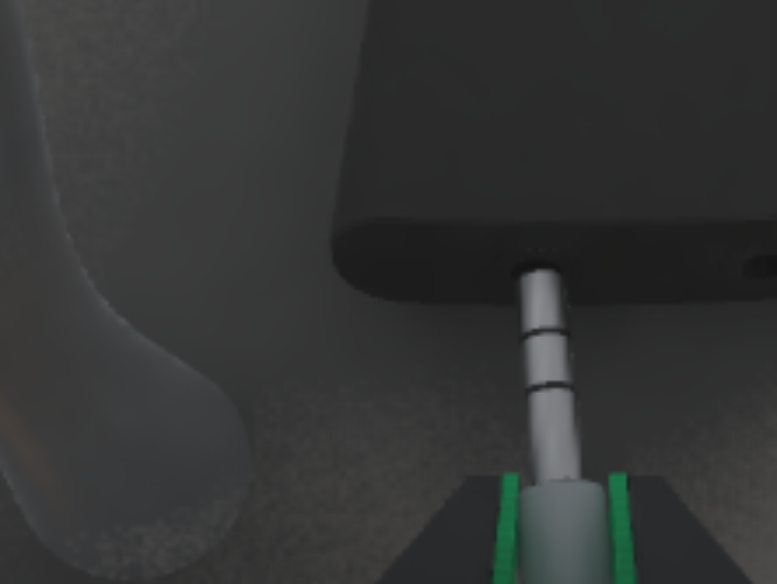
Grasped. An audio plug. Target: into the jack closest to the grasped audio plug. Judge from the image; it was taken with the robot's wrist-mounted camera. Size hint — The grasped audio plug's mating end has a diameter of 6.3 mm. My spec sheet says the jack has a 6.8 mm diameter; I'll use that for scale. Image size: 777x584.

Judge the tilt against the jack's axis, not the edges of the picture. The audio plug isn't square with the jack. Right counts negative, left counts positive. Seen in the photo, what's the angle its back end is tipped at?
-5.2°
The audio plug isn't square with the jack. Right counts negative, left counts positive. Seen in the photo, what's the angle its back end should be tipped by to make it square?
5.2°
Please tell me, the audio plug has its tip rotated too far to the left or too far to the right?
Too far to the left.
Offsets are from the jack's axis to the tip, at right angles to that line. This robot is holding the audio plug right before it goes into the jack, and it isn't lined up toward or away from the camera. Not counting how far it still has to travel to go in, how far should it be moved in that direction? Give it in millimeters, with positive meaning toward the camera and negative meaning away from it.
-3.9 mm
